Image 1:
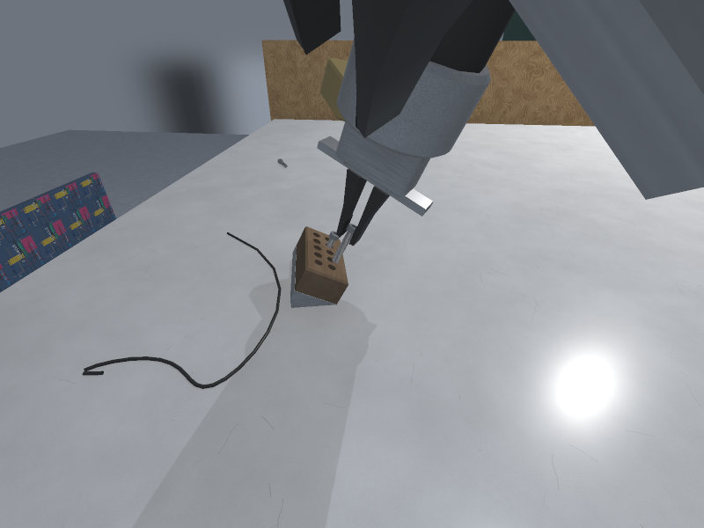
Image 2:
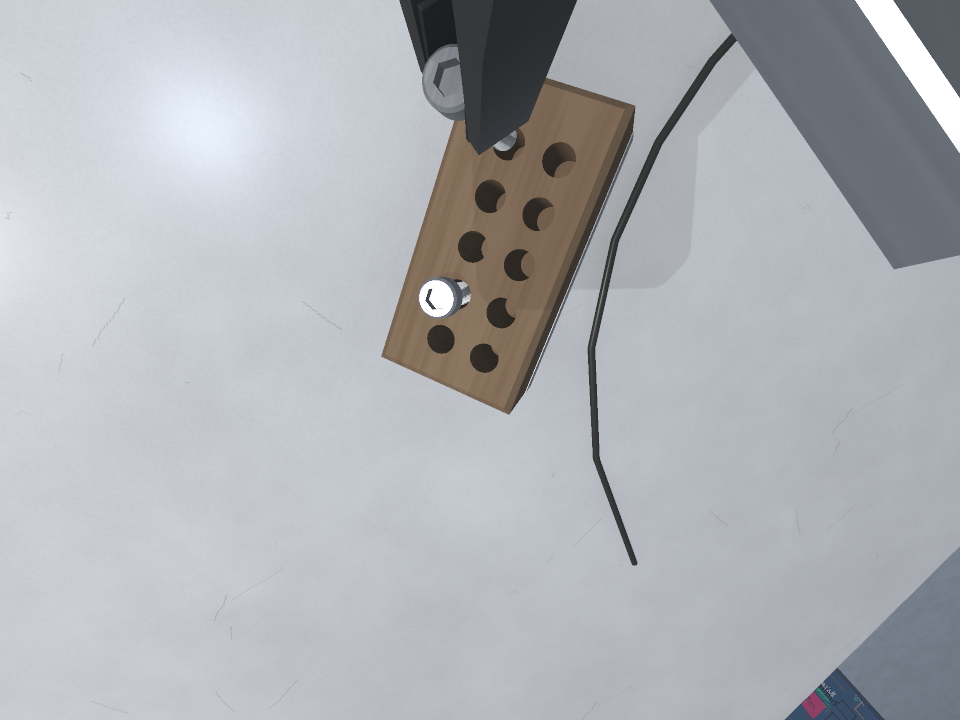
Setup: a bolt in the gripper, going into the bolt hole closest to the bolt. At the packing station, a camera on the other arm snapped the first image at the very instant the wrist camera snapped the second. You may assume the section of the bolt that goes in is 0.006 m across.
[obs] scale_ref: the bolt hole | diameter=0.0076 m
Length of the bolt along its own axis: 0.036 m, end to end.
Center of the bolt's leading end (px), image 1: (334, 261)
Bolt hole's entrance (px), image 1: (331, 267)
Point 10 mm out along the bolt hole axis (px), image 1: (337, 258)
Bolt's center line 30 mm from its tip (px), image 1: (350, 232)
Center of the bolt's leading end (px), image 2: (503, 137)
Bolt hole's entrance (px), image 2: (508, 142)
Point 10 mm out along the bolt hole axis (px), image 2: (498, 131)
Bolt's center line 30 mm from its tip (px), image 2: (461, 90)
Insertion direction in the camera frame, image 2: [0.27, -0.19, 0.94]
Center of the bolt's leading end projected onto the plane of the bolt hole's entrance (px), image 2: (509, 143)
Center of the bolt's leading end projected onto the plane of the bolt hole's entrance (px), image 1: (331, 267)

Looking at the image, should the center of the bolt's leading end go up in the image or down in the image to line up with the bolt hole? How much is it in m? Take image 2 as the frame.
Up, 0.0002 m

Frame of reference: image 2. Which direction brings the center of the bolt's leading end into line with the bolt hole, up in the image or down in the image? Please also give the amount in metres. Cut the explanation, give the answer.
Up, 0.0002 m
